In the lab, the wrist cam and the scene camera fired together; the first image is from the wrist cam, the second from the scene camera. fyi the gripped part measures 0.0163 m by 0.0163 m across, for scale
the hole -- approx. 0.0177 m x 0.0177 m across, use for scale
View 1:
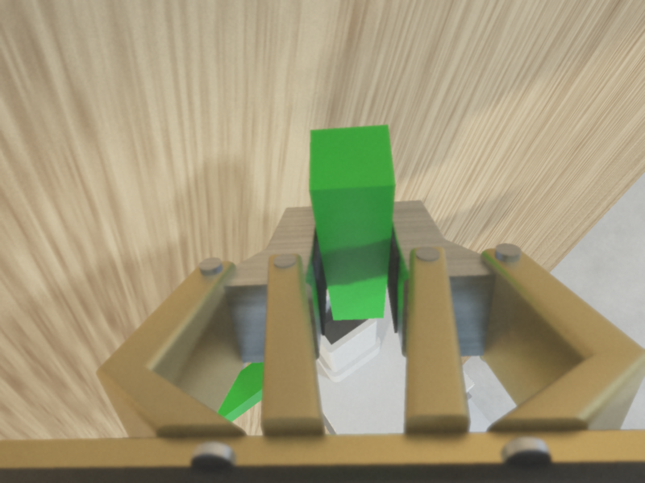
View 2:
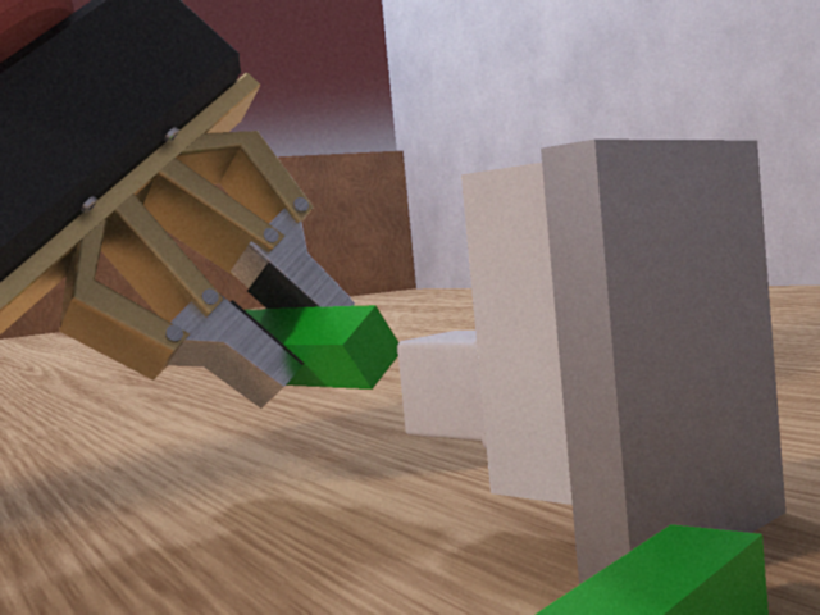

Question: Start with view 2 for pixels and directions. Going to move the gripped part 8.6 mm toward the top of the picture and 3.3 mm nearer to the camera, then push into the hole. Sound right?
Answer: Not yet. That move goes the wrong way. Turn the gripped part 34 degrees anticlockwise, as seen from its back end. Shift the gripped part 8.6 mm toward the bottom of the picture and 3.3 mm nearer to the camera. Then slide it straight in.

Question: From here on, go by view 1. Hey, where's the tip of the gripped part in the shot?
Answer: [357, 296]

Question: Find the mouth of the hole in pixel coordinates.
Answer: [337, 314]

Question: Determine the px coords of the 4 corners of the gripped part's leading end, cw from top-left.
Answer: [332, 275], [379, 273], [383, 318], [333, 320]

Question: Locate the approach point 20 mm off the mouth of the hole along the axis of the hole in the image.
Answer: [333, 293]

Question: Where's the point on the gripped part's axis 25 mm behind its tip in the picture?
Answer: [355, 259]

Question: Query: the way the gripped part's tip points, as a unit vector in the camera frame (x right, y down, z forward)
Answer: [0.09, 0.53, 0.85]

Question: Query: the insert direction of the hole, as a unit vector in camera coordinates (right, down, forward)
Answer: [0.09, 0.53, 0.85]

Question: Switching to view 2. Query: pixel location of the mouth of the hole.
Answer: [432, 381]

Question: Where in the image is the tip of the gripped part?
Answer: [374, 347]

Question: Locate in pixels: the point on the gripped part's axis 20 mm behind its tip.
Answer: [325, 346]

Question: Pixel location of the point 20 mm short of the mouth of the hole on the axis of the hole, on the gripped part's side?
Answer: [377, 379]

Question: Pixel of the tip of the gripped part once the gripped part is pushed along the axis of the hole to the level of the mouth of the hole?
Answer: [442, 347]

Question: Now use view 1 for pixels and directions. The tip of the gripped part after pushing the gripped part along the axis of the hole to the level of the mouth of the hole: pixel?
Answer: [358, 323]

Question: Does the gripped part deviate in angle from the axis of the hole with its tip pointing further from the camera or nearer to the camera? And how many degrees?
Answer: 0 degrees
